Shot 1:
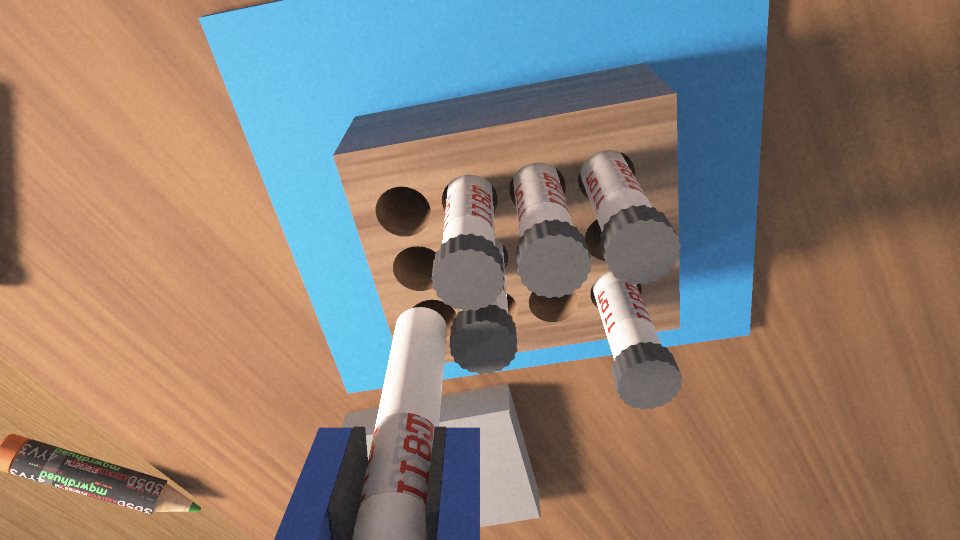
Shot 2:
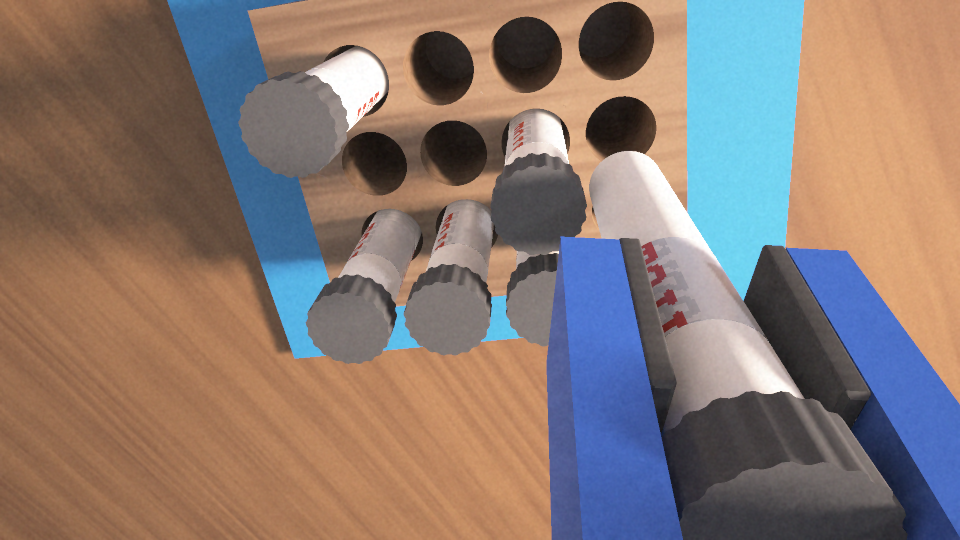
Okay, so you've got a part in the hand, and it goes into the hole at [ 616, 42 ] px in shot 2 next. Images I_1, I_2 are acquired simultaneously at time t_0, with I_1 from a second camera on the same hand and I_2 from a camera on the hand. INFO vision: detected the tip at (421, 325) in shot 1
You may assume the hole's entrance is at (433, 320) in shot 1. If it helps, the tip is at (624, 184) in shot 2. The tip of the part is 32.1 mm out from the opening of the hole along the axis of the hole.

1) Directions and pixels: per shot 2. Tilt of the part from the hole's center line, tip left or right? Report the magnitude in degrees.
0°
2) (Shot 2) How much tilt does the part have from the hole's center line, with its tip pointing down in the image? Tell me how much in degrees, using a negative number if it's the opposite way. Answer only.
0
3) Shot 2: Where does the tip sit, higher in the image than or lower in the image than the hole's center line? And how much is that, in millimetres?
lower, 21.4 mm
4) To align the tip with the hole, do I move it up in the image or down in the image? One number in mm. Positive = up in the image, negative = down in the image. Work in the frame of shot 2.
21.4
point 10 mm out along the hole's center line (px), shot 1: (431, 339)
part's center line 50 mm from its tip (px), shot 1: (400, 479)
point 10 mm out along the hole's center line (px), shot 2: (622, 48)
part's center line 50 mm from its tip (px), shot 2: (688, 330)
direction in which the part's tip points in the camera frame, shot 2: [0.06, -0.46, 0.88]
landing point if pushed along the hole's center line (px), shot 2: (605, 138)
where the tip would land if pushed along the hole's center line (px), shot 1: (429, 264)
